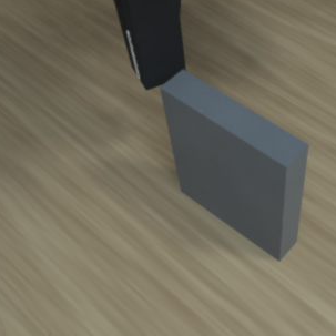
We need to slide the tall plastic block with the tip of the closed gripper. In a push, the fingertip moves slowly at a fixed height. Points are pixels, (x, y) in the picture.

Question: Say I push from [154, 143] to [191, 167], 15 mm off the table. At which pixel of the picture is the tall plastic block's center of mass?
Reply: [234, 171]

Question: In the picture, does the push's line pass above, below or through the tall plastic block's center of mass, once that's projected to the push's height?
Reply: Through it

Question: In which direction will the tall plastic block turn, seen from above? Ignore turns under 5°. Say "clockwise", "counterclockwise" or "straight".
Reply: straight
